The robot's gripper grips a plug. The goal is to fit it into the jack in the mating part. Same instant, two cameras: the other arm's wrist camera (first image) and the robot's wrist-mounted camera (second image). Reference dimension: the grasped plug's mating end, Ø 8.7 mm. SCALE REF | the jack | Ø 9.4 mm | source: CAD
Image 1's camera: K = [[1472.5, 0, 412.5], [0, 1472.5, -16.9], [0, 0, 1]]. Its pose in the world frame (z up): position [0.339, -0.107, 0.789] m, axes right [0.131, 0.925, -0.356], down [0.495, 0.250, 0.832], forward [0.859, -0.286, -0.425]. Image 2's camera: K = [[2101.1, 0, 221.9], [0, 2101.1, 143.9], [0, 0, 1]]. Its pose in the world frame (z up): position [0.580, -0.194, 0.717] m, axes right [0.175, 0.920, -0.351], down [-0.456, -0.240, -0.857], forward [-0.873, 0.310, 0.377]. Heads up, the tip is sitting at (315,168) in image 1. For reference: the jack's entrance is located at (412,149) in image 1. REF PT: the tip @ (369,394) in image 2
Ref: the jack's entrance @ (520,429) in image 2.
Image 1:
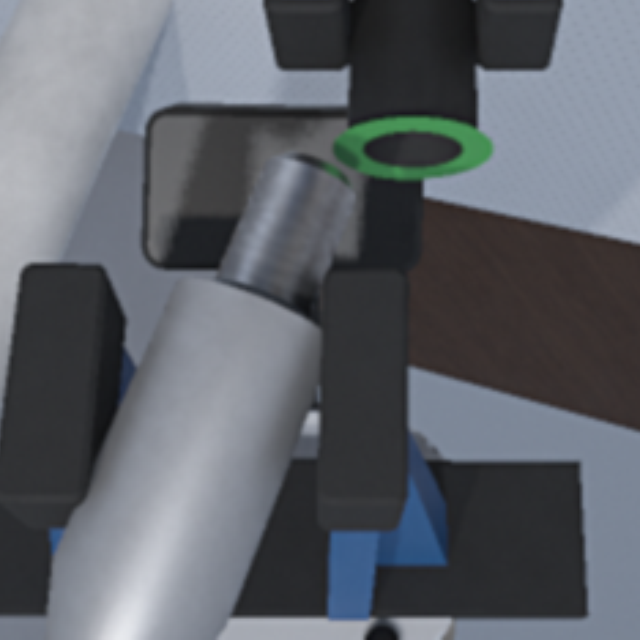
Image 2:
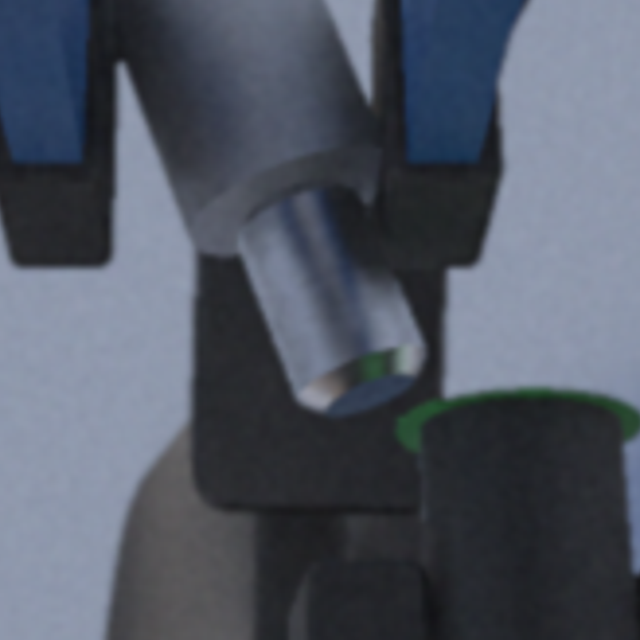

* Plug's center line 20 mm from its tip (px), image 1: (226,382)
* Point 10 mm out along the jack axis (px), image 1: (412,254)
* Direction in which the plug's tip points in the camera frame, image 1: [0.34, -0.83, 0.43]
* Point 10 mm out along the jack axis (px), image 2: (511,276)
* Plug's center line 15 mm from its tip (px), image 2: (287,189)
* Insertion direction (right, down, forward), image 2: [0.00, 0.90, -0.44]
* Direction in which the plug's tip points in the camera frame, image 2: [0.34, 0.86, -0.39]
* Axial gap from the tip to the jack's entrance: 3.6 mm
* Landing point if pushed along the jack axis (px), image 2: (371,449)
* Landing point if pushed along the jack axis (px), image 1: (317,131)
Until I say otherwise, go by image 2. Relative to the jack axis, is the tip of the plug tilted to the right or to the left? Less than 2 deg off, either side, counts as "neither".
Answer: Right
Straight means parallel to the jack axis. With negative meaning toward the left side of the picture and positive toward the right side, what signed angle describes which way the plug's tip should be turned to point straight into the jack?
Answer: -20°
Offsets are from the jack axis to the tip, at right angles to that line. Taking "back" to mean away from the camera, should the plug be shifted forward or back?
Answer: forward
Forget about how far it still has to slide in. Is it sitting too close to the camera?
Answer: No
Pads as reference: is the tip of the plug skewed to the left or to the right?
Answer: Right
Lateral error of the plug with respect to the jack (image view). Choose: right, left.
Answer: Left
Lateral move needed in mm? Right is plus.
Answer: 9.2 mm
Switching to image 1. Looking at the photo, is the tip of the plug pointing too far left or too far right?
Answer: It's pointing too far right.
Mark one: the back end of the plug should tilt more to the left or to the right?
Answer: right
